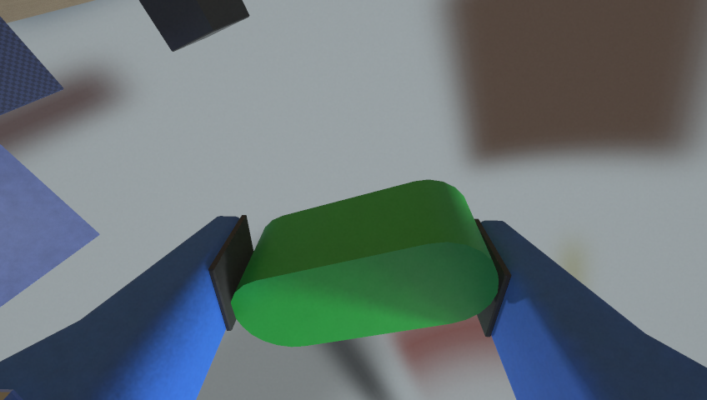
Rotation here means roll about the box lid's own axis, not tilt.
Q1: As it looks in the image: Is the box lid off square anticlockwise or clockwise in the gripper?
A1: Anticlockwise
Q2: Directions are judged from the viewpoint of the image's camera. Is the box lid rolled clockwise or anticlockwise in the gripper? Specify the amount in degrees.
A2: 19 degrees anticlockwise
